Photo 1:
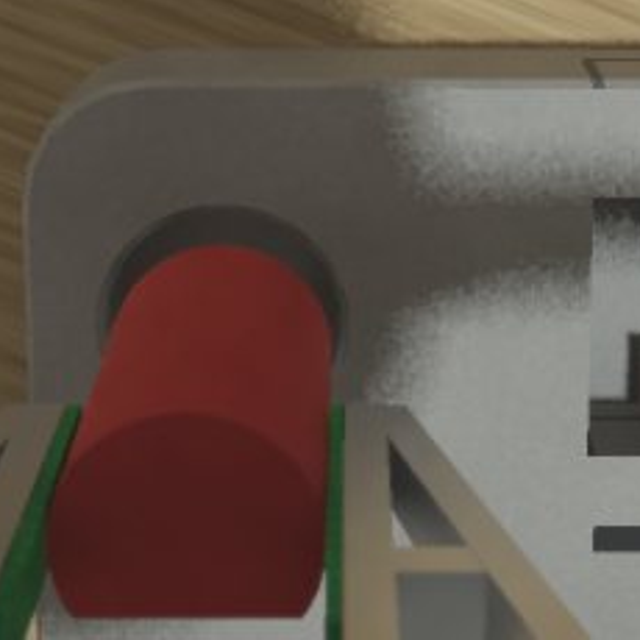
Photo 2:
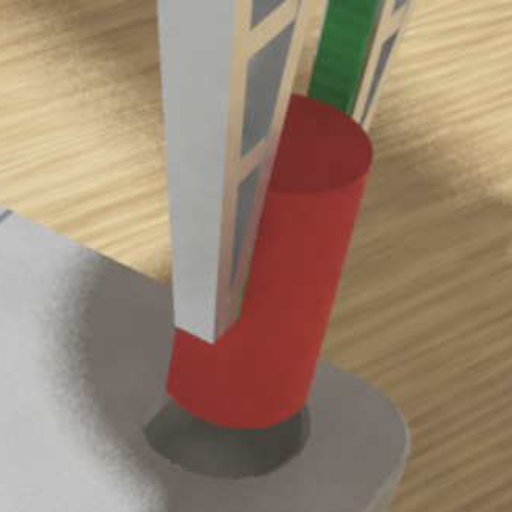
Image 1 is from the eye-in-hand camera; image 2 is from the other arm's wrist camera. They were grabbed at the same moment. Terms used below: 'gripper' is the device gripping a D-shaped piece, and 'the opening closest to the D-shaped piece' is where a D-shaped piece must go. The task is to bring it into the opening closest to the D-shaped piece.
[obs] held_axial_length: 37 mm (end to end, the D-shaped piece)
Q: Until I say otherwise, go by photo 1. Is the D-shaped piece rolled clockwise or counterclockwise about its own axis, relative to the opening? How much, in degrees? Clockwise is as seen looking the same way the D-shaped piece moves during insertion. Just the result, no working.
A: 0 degrees

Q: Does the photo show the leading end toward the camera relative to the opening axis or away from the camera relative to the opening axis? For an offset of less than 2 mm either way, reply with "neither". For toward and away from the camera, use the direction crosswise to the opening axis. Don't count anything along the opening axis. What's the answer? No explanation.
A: neither

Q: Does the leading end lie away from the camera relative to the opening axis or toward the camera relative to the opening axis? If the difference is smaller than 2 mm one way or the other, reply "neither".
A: neither

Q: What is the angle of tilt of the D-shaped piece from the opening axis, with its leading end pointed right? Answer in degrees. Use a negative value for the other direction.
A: 0

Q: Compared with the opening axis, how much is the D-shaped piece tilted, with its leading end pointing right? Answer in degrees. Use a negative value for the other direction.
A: 0
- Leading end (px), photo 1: (221, 350)
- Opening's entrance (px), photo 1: (222, 327)
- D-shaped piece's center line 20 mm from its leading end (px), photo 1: (204, 444)
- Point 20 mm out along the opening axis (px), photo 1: (205, 413)
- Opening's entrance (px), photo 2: (220, 412)
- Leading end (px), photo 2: (234, 373)
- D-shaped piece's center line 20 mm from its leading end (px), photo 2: (260, 255)
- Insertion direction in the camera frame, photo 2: [-0.06, 0.70, 0.72]
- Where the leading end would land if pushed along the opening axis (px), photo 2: (224, 417)
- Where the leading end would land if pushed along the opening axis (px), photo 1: (228, 318)

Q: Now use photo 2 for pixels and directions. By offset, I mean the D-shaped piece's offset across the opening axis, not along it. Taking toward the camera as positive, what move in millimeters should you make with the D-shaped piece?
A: -1 mm

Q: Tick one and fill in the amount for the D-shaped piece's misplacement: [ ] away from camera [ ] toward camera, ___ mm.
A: Toward camera, 1 mm
